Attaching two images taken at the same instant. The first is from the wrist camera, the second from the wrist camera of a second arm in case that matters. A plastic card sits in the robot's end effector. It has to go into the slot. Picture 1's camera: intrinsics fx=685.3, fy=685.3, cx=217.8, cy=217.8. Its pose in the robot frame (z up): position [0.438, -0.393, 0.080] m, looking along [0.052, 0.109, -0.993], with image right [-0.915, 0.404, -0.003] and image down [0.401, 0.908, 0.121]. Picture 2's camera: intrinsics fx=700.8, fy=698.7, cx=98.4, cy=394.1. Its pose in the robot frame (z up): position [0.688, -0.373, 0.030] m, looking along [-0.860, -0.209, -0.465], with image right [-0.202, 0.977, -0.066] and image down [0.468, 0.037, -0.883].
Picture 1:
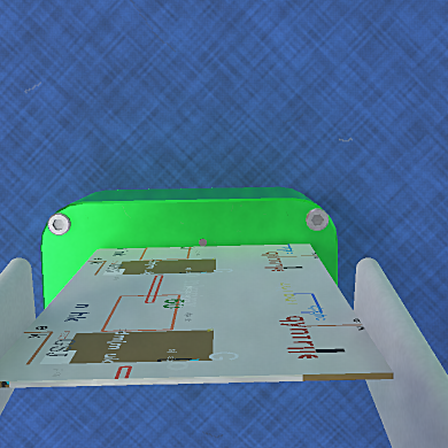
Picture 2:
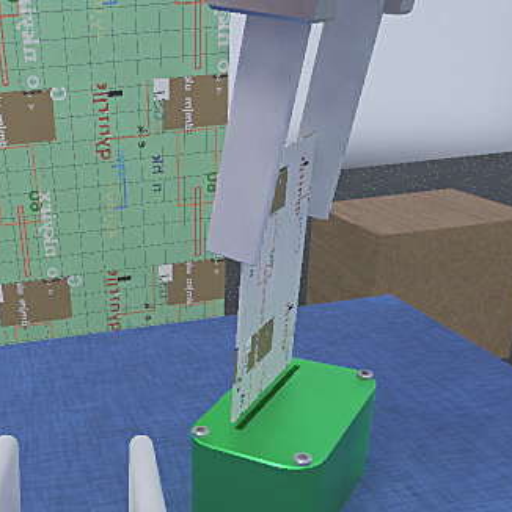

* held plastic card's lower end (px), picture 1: (203,248)
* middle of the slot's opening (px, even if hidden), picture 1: (203,258)
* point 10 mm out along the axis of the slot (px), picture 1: (202,265)
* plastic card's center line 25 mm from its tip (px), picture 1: (200,271)
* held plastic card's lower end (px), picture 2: (263,390)
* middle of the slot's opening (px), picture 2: (270,394)
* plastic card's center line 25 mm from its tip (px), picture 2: (268,327)
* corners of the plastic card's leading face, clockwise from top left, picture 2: (287,362), (289,363), (235,421), (232,420)
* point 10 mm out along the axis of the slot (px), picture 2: (271,370)
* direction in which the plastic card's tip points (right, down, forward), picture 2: [0.04, 0.87, 0.49]
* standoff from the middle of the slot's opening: 1 mm
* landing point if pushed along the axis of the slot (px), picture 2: (263,393)
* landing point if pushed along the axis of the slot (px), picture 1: (203,247)
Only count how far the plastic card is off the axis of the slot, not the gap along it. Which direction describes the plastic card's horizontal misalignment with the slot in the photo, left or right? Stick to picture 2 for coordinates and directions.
Left
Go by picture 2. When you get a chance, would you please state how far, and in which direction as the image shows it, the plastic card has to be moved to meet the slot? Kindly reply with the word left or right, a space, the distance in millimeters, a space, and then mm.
right 3 mm
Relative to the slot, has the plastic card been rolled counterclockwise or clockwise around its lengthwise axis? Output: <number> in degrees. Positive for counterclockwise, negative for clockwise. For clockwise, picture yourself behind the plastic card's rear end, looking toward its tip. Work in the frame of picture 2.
0
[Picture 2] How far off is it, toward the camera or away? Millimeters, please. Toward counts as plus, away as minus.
-1 mm
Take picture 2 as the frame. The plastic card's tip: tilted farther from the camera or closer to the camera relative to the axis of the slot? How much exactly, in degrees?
1° farther
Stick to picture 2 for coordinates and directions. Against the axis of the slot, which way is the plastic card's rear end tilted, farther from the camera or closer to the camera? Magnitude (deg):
1° closer
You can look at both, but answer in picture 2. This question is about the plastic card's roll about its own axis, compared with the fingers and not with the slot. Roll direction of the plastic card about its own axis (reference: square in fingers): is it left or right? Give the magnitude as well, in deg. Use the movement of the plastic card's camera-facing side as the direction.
1° right
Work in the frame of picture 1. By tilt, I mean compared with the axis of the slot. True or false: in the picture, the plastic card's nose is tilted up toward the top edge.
True
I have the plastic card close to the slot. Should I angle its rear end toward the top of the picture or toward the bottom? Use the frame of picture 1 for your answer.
Top
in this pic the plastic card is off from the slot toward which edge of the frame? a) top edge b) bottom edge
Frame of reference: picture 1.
a
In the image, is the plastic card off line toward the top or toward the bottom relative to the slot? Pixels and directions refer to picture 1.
Toward the top
